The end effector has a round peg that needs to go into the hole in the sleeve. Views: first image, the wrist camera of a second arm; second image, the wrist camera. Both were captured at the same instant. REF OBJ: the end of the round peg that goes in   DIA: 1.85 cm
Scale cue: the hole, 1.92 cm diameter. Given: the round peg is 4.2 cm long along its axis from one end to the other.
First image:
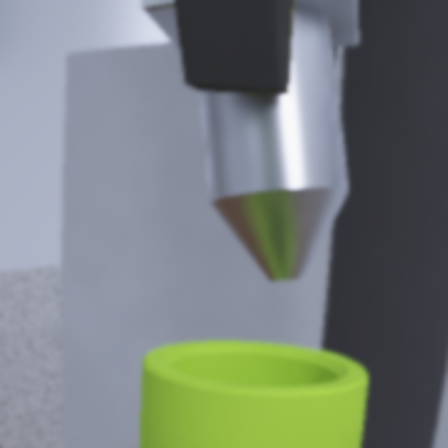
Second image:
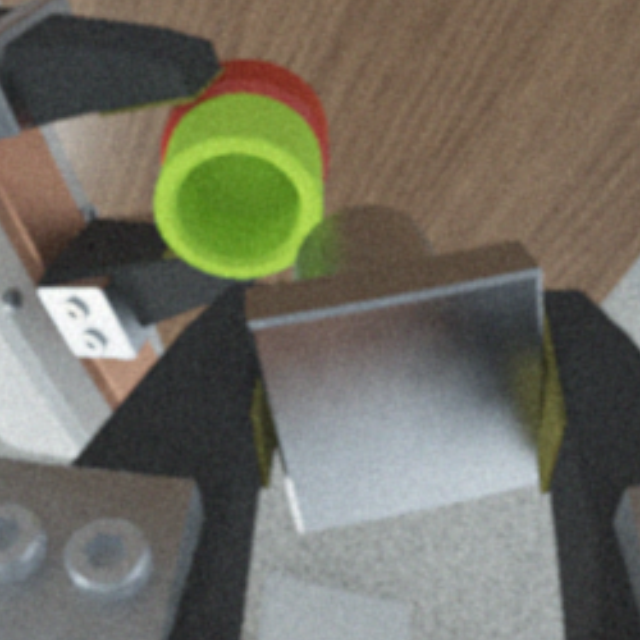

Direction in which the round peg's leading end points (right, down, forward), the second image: [-0.18, -0.35, 0.92]
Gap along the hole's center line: 7.8 mm
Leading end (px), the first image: (286, 280)
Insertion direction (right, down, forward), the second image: [-0.10, -0.51, 0.85]
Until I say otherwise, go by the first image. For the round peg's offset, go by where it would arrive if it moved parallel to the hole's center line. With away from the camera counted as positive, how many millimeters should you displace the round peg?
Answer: -16.5 mm
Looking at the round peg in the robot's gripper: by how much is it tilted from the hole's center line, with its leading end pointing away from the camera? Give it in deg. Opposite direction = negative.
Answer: -6
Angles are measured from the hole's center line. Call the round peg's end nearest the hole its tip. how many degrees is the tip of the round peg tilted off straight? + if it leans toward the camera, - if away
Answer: +6°
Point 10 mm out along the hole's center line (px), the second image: (234, 250)
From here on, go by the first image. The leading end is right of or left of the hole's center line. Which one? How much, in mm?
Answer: Right, 3.1 mm
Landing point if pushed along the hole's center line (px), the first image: (282, 337)
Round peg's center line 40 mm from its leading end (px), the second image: (408, 403)
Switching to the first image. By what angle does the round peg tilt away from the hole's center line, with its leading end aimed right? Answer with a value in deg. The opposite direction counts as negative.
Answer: 9
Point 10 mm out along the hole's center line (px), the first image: (261, 274)
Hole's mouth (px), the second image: (238, 211)
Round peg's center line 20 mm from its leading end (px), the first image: (272, 132)
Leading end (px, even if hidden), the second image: (353, 234)
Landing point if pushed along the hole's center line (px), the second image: (349, 205)
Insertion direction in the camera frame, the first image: [-0.06, 0.98, 0.19]
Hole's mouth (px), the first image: (255, 362)
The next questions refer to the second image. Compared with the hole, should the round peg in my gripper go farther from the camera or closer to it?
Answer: It should go farther from the camera.
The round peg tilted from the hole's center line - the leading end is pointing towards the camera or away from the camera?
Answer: Away
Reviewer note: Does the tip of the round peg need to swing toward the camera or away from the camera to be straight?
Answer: The tip needs to swing 10° toward the camera.
